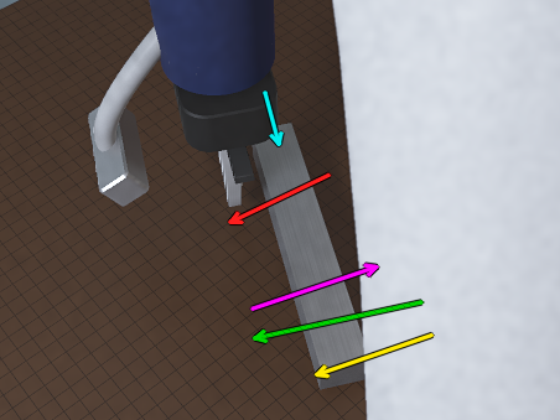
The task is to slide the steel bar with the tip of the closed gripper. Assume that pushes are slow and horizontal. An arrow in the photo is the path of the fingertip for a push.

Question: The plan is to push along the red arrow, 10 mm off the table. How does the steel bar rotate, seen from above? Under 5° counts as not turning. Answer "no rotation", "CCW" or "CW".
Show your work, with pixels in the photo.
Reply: The push goes from (328, 175) to (230, 222).
In the photo, it goes mostly left.
The center of mass is at (304, 244).
The push's line passes above the center of mass.
Pushing left, above the center of mass, turns it counterclockwise.
Answer: CCW
